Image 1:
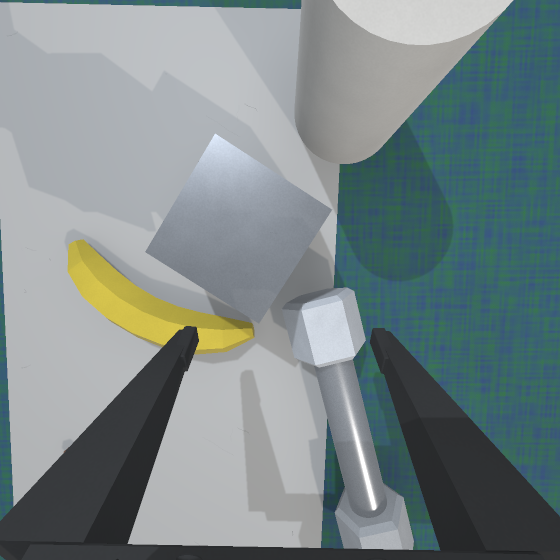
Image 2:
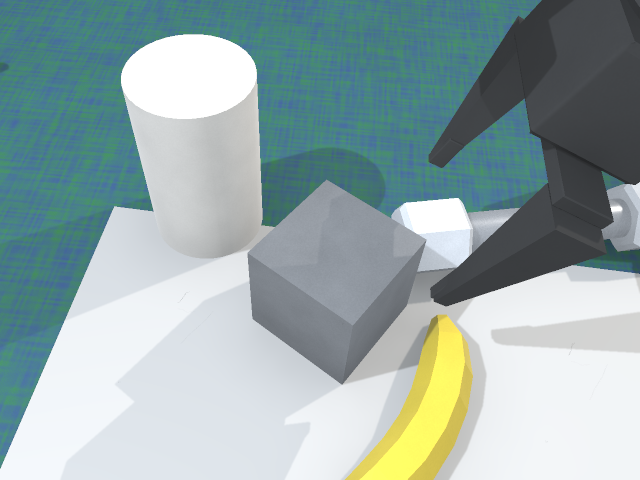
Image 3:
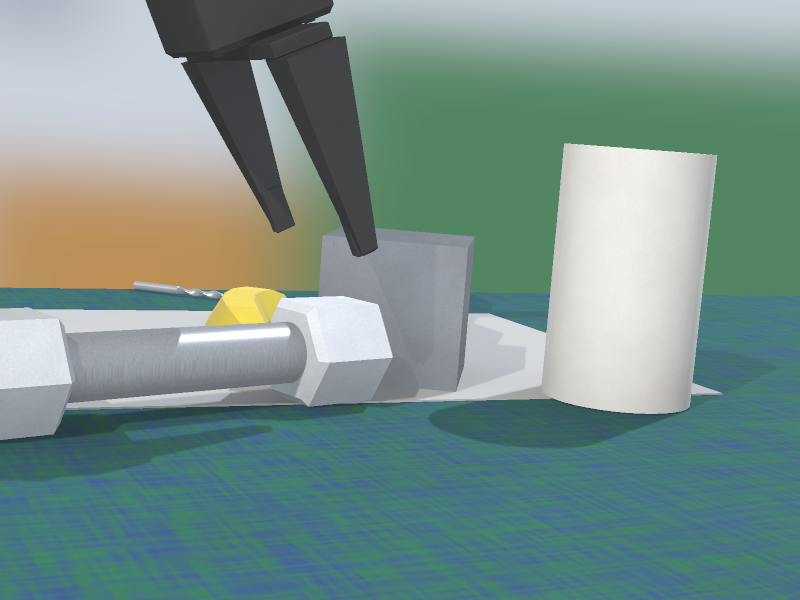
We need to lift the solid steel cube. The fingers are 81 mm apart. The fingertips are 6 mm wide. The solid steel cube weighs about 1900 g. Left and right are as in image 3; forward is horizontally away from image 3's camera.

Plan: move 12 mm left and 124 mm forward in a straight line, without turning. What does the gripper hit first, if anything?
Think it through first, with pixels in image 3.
Path of the gripper's tip: (322, 239) to (313, 216)
Height above the table: 61 mm to 61 mm
After 48 mm, a finger hits the solid steel cube at (357, 238).
Answer: The solid steel cube
